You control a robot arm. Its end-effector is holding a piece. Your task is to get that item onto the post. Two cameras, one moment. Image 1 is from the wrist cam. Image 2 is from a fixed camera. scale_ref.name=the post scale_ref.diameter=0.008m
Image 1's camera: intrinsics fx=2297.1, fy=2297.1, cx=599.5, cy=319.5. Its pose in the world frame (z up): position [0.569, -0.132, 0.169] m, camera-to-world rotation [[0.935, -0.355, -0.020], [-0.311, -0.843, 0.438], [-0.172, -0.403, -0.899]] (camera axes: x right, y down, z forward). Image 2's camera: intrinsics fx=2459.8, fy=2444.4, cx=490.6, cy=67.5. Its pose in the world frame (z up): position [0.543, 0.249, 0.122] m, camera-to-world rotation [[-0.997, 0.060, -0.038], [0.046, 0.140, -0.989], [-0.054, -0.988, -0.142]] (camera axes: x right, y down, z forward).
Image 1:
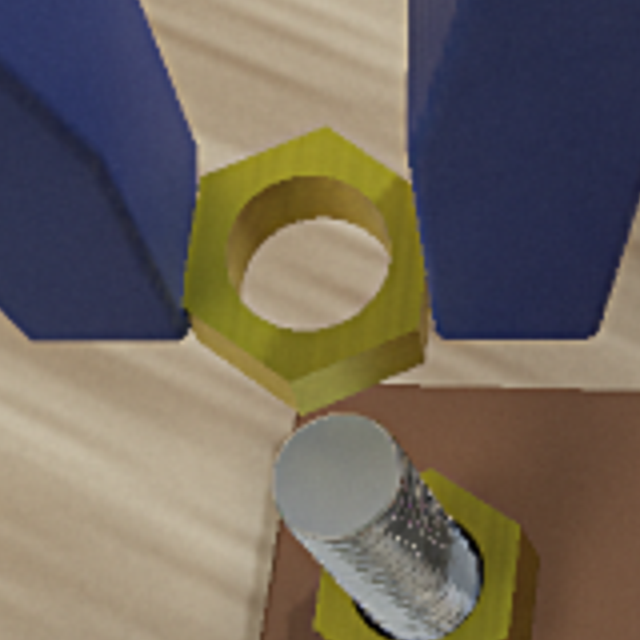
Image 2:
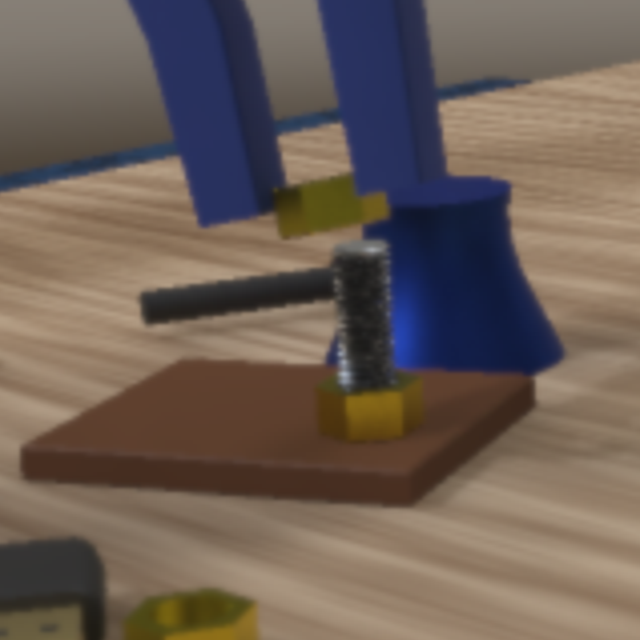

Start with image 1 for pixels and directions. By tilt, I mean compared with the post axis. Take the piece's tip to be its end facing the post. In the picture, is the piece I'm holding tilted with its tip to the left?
Yes

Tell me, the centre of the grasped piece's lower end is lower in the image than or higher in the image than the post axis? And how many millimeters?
9 mm higher

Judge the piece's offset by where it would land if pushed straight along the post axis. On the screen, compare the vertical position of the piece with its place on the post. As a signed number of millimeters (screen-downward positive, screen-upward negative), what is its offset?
-9 mm

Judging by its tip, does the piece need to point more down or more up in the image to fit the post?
down

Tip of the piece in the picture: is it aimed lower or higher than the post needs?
higher
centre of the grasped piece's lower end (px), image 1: (320, 291)
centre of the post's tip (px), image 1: (334, 474)
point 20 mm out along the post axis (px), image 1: (222, 334)
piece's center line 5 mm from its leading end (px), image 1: (311, 262)
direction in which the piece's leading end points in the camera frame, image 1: [-0.02, 0.31, 0.95]
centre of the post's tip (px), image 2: (359, 245)
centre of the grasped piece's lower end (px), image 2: (335, 228)
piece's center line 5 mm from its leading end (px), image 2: (327, 191)
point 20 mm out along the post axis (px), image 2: (350, 100)
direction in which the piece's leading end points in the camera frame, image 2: [0.21, 0.98, -0.02]
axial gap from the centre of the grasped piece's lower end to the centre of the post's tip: 4 mm
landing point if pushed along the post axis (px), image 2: (337, 261)
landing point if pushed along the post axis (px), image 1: (341, 323)

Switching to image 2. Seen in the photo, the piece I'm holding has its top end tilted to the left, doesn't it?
Yes

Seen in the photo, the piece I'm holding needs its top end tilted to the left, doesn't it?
No
